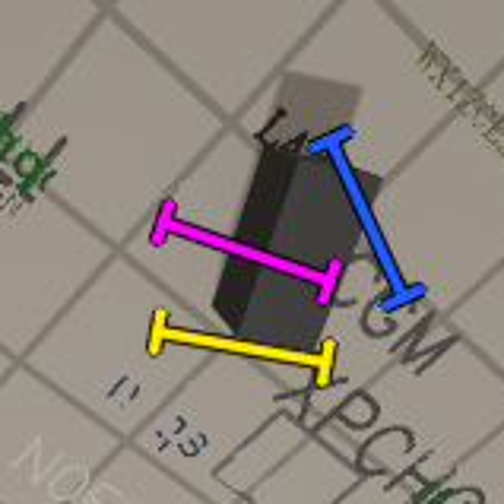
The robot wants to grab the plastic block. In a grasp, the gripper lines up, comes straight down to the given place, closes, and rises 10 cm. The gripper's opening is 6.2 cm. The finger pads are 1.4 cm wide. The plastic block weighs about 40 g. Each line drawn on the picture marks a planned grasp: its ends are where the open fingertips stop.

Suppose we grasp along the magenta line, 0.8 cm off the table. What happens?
It's held firmly, and lifts cleanly.
